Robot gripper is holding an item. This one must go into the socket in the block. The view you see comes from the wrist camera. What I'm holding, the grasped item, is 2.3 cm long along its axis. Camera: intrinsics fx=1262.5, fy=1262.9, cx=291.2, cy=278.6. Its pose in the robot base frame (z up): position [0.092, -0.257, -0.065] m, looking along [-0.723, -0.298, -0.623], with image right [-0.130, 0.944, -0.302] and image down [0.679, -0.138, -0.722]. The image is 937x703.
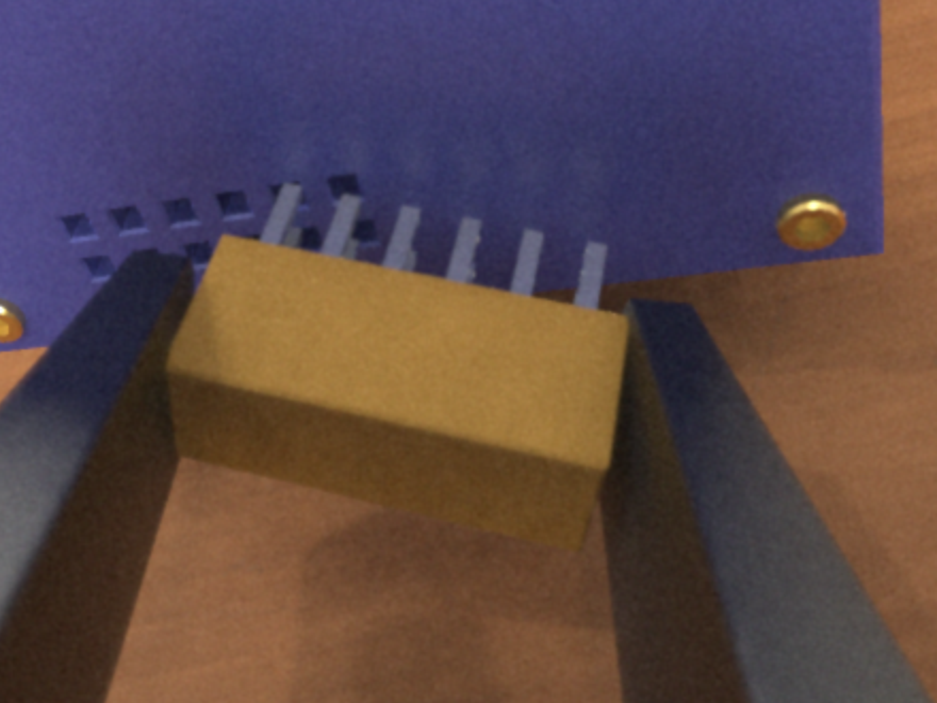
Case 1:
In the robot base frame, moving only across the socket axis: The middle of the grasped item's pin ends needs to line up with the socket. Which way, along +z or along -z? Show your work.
Move right ≈ -19.0 mm, along [0.03, 0.90, -0.44]
Move farther from the camera ≈ 6.1 mm, along [-0.01, -0.44, -0.90]
z: -19.0 × -0.44 + 6.1 × -0.9 = 2.9 mm
=> +z

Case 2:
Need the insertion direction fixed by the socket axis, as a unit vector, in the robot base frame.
[-1.00, 0.03, 0.00]

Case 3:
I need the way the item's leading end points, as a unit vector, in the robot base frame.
[-0.99, 0.16, 0.02]

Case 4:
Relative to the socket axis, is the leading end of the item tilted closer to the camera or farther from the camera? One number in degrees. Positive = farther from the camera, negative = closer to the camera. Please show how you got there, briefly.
If it were straight, the item would be seen about 42° from end-on
It's seen about 46° from end-on
Its back end leans 46 - 42 = 4° farther from the camera, so its leading end points closer to the camera
=> -4

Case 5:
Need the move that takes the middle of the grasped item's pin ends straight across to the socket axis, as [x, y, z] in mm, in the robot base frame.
[-0.6, -19.8, 2.8]

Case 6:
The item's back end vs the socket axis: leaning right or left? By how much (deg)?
Left, 6°

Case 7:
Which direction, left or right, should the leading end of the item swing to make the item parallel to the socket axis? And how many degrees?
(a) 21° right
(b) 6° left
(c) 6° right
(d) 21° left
b

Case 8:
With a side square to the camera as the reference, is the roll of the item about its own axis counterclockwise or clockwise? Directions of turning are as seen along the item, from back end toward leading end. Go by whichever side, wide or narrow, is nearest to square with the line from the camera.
Counterclockwise

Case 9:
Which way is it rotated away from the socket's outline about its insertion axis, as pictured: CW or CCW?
CW

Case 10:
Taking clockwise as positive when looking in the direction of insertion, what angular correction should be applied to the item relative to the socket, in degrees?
-18°

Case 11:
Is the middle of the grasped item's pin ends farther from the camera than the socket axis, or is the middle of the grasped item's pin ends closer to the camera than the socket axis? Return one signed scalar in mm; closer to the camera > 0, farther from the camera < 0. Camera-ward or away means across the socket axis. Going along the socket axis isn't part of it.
6.1

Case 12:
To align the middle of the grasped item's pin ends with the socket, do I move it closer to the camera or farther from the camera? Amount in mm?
Farther, 6.1 mm

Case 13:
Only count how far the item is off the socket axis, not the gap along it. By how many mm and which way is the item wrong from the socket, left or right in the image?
19.0 mm right

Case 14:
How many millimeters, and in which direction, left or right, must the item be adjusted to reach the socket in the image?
19.0 mm, left
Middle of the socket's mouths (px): (215, 231)
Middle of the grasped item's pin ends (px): (438, 241)
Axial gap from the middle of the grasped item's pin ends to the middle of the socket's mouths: 2.0 mm
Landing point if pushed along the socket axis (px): (440, 226)
